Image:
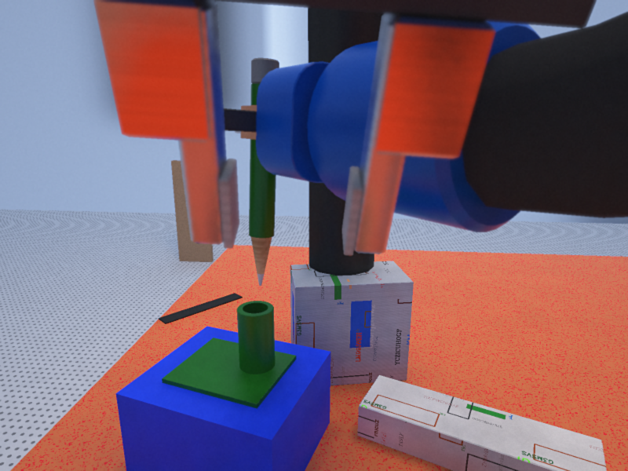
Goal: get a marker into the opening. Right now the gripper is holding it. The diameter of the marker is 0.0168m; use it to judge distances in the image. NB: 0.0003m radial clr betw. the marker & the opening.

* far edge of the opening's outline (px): (255,302)

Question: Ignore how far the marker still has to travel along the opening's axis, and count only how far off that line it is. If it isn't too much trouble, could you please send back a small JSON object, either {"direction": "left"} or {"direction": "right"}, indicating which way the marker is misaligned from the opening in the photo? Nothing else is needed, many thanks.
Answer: {"direction": "right"}

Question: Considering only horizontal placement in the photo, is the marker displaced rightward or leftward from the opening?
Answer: It's displaced rightward.
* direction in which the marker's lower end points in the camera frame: [-0.05, 0.97, 0.23]
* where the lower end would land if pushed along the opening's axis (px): (261,306)
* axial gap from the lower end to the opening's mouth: 15 mm
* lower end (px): (260,285)

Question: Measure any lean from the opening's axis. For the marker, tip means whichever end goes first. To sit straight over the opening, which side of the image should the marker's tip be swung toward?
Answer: Right
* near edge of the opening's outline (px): (255,313)
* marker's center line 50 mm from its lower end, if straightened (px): (258,212)
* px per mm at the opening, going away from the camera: 0.6
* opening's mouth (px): (255,307)

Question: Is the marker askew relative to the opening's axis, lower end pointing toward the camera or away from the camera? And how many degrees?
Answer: toward, 1.5 degrees

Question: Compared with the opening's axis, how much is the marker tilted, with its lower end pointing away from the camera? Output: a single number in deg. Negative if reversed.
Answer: -1.5
